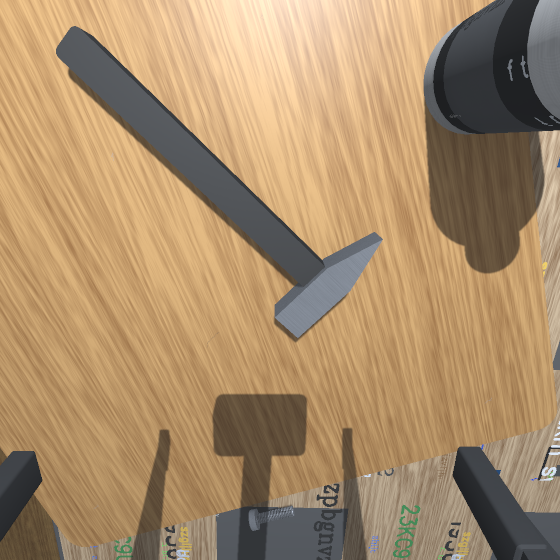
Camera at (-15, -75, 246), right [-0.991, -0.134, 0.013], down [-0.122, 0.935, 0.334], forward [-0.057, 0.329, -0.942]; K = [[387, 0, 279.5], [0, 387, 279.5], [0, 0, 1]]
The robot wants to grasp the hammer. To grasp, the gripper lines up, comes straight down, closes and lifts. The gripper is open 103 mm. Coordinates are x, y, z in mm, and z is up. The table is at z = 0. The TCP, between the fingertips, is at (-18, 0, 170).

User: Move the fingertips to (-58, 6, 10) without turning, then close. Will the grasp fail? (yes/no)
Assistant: no
